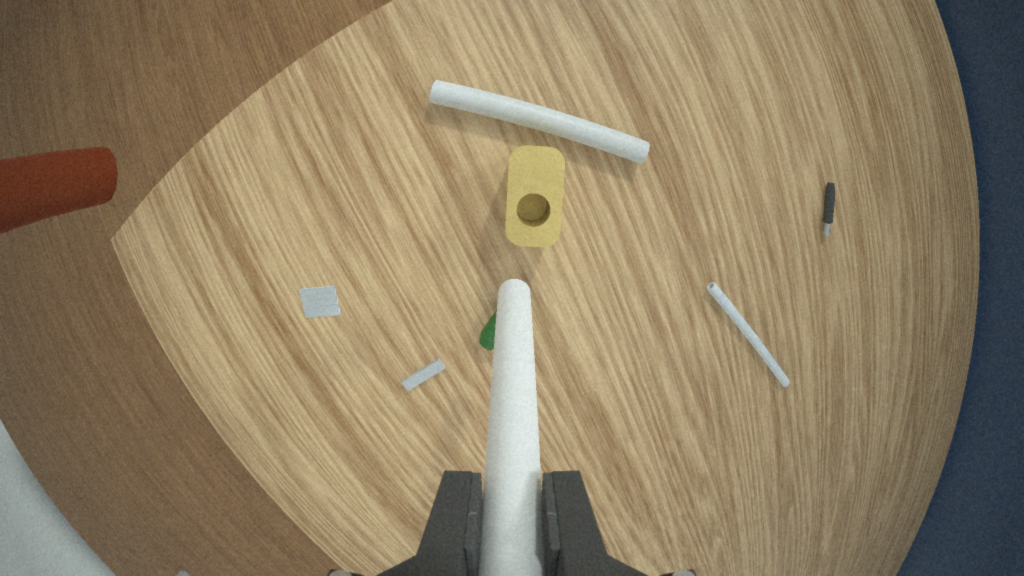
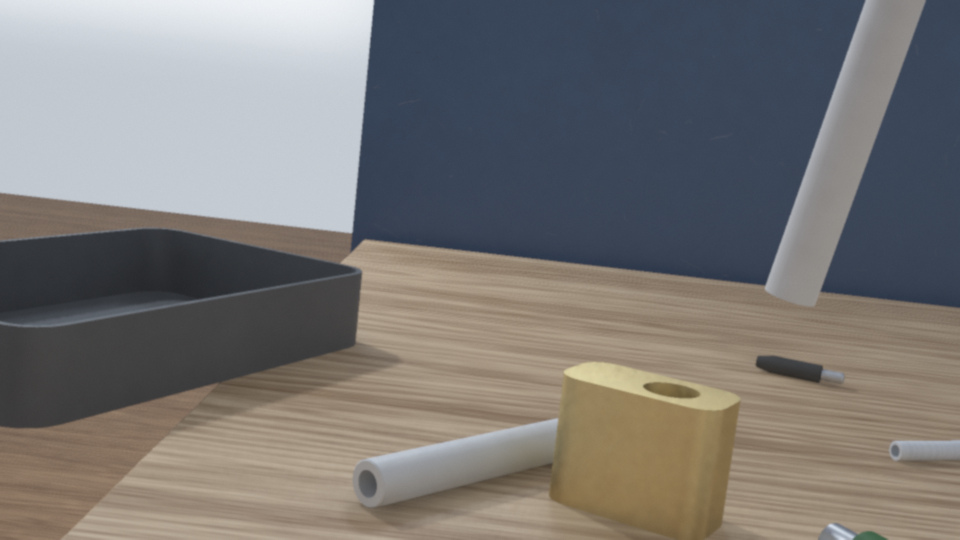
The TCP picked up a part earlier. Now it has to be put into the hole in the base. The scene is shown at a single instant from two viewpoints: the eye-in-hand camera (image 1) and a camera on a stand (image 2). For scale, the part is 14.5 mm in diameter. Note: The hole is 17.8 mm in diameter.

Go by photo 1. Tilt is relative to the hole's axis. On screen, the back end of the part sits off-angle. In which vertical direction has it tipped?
Down

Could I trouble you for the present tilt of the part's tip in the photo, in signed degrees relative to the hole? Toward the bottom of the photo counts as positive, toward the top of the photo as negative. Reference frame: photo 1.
-11°

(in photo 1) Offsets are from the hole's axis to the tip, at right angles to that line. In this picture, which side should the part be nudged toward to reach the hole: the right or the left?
It should be nudged toward the right.

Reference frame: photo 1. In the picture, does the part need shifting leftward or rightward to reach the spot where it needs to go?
It needs shifting rightward.

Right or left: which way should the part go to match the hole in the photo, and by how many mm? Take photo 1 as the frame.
Right, 10.2 mm

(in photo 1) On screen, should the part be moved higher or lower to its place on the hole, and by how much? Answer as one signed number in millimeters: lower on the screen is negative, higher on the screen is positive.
+33.5 mm

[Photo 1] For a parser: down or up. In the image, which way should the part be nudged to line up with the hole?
up

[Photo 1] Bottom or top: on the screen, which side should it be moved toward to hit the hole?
top
